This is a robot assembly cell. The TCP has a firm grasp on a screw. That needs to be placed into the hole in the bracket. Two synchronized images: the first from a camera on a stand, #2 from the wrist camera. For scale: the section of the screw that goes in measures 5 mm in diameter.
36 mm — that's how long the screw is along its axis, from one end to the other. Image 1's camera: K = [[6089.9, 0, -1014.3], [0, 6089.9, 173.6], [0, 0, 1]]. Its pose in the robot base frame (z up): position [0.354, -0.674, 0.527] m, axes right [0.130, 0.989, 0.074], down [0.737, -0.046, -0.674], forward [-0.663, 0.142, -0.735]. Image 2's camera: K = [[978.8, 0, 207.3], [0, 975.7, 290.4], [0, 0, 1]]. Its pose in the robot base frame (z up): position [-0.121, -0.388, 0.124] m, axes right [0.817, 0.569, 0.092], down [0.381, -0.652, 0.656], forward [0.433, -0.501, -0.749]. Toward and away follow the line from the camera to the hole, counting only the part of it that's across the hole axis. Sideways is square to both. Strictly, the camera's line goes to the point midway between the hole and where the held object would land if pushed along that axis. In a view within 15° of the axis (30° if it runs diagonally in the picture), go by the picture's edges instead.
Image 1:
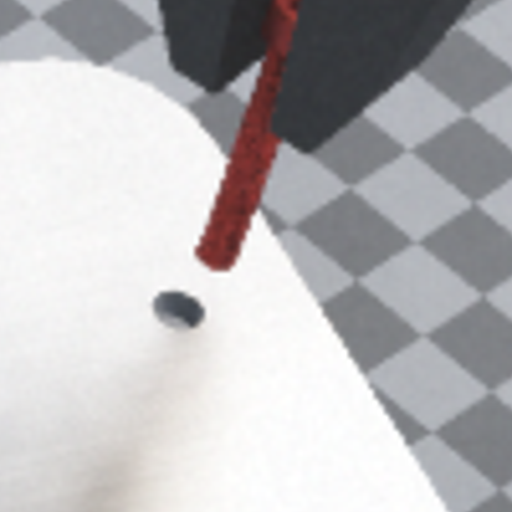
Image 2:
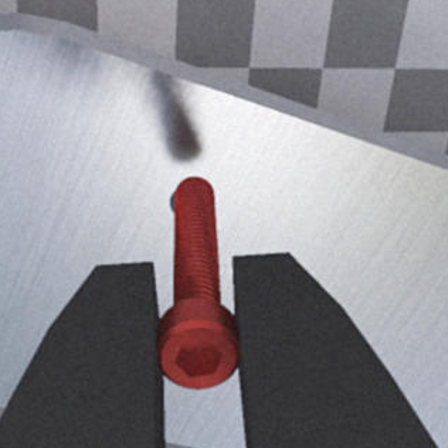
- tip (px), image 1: [215, 259]
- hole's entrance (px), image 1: [178, 309]
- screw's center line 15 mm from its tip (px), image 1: [253, 154]
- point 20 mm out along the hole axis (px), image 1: [217, 190]
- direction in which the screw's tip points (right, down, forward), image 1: [-0.16, 0.78, 0.60]
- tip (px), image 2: [194, 193]
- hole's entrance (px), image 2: [192, 201]
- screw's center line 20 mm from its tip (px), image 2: [196, 274]
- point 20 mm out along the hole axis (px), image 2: [206, 304]
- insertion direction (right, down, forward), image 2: [-0.09, -0.66, 0.75]
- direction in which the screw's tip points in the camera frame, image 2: [-0.02, -0.51, 0.86]
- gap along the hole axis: 5 mm
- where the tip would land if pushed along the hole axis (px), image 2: [191, 170]
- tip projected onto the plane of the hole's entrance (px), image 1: [205, 289]
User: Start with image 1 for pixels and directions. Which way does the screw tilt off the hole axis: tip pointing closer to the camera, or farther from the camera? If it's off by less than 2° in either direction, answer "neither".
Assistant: closer
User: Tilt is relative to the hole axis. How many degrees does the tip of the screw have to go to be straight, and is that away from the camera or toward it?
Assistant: 11°, away from the camera
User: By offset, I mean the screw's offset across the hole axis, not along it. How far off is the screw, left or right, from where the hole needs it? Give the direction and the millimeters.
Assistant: 2 mm right
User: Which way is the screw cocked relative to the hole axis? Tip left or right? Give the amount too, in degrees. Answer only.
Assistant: 1° left
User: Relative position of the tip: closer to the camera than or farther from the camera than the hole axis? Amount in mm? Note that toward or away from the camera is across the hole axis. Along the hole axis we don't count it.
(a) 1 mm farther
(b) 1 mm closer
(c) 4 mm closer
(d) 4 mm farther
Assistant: d
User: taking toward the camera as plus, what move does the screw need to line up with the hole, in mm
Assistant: +4 mm
